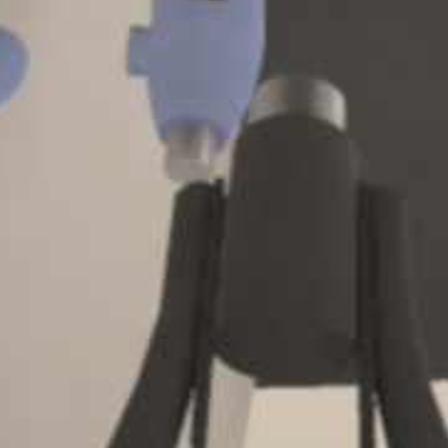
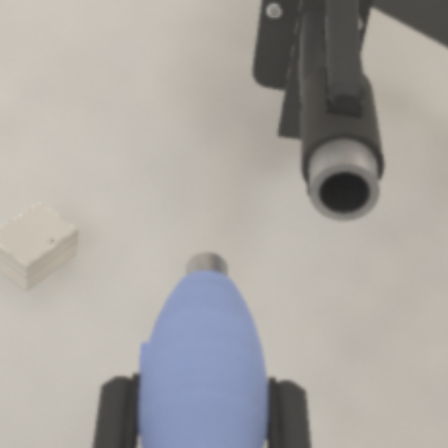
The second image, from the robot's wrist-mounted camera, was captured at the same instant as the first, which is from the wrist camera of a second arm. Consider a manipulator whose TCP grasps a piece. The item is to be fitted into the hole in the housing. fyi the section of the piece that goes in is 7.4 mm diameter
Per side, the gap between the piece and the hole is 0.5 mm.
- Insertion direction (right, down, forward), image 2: [0.10, -0.57, 0.82]

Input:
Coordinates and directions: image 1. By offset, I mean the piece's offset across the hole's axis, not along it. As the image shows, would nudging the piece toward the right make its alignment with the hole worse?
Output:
No

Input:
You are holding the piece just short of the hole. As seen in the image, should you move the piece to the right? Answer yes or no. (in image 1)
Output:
Yes

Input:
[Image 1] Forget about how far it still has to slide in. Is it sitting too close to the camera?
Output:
No
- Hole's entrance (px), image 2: (344, 193)

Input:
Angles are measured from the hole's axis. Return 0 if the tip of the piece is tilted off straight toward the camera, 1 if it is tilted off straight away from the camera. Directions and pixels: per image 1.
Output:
1

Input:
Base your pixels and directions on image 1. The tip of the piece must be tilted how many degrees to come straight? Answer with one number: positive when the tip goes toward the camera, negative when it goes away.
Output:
+5°
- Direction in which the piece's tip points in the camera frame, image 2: [0.01, -0.59, 0.81]
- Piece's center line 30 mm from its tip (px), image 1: (207, 26)
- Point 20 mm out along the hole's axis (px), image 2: (349, 270)
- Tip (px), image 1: (187, 172)
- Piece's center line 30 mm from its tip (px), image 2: (203, 402)
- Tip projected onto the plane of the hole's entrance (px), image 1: (183, 203)

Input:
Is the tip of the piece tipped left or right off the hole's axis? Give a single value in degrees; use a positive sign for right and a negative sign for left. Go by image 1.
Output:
1
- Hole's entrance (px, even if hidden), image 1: (297, 108)
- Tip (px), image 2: (206, 266)
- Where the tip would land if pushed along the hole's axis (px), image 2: (210, 245)
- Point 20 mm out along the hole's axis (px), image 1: (302, 7)
